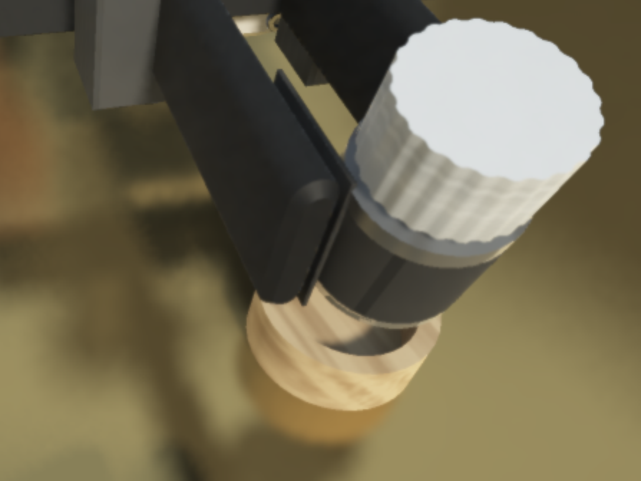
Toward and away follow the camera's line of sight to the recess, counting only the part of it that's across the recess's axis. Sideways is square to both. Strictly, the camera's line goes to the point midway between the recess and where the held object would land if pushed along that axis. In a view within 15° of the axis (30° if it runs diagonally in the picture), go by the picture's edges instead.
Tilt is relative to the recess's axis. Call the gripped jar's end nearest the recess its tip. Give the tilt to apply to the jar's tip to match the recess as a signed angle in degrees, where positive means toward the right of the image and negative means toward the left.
+4.6°
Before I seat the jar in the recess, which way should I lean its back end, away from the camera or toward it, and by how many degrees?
Away from the camera, by 11.0 degrees.
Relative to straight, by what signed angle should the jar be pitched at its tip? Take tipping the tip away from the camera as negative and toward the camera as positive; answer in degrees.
+11.0°
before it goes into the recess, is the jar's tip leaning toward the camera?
no
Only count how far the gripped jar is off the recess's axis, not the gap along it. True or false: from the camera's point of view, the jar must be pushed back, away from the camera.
True
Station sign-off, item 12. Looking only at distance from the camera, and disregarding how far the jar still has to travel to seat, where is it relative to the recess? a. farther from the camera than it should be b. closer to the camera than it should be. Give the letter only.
b
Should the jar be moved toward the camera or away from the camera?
away from the camera
